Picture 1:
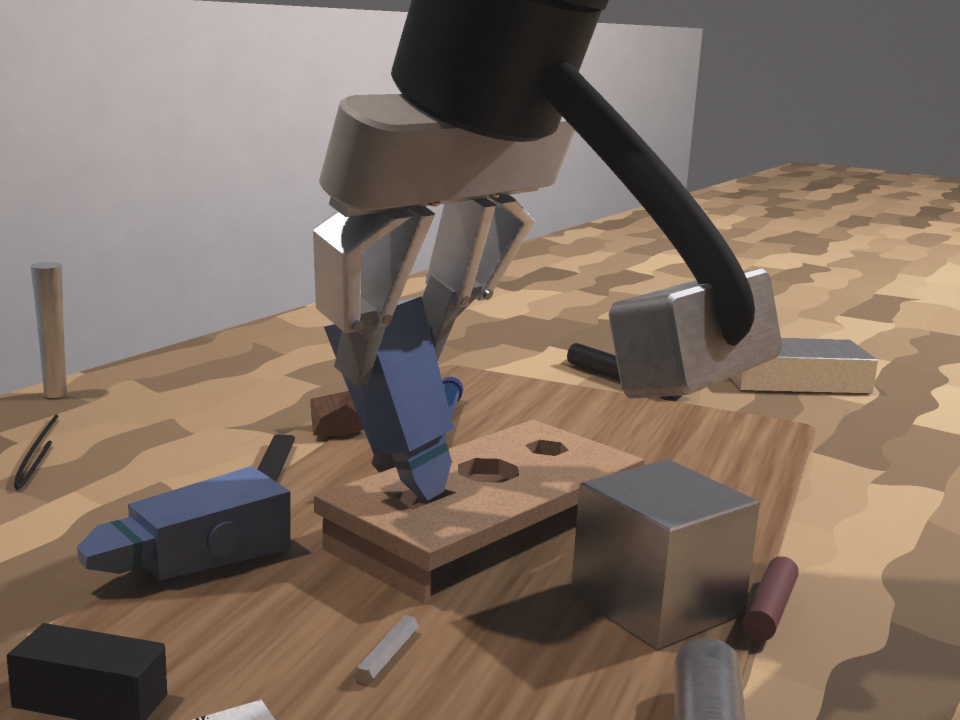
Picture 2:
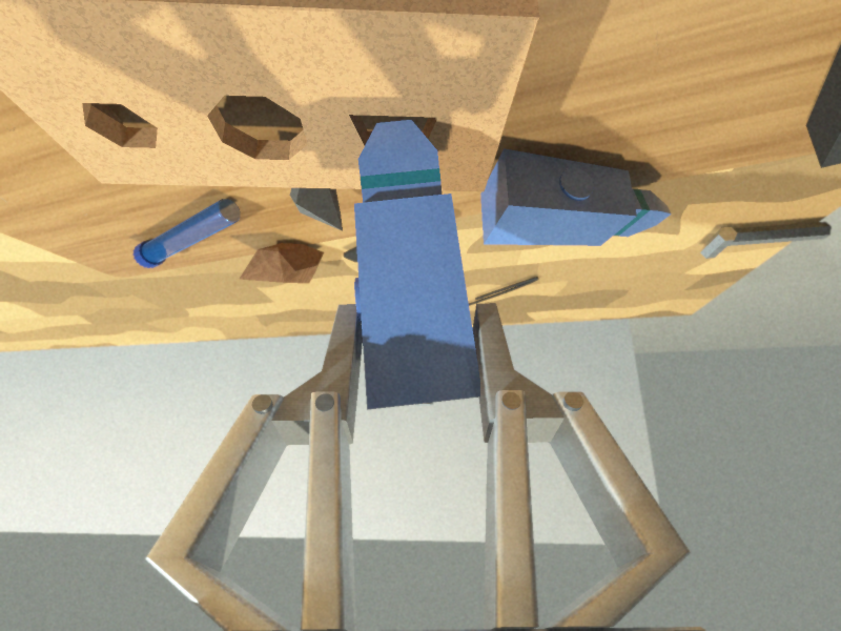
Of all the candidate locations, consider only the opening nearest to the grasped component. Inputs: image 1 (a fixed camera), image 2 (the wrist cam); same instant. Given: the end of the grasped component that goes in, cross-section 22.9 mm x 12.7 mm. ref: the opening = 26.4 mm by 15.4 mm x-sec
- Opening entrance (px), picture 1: [422, 495]
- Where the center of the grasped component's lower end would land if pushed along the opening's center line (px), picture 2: [394, 121]
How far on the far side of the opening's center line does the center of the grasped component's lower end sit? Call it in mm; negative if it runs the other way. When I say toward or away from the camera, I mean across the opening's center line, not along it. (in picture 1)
-4
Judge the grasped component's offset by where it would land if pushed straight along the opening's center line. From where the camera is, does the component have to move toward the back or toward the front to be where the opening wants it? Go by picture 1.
back
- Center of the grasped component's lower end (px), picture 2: [394, 125]
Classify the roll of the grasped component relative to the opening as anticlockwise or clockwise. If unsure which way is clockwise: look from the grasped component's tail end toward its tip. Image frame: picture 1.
Anticlockwise
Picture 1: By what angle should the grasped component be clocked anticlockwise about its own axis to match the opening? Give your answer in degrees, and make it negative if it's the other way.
-2.5
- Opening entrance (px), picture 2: [394, 134]
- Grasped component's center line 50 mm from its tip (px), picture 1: [395, 383]
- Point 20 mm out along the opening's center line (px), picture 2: [393, 189]
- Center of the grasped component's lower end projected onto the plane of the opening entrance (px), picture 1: [431, 499]
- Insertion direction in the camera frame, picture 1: [-0.05, 0.95, 0.30]
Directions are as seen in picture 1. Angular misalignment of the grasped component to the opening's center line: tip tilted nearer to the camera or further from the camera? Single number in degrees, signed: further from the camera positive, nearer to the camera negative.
-9.8
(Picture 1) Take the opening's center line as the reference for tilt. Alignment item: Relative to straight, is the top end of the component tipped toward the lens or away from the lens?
The top end is tipped 9.8° away from the lens.
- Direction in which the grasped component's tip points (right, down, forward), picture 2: [-0.11, -0.99, -0.04]
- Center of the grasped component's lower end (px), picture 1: [431, 496]
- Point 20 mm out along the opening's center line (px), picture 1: [423, 451]
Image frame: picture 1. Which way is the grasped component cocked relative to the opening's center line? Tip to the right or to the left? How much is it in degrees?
Right, 19.1 degrees
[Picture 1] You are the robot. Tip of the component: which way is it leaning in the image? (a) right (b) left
a
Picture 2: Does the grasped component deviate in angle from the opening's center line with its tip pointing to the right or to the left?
Left
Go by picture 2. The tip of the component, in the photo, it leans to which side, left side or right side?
left
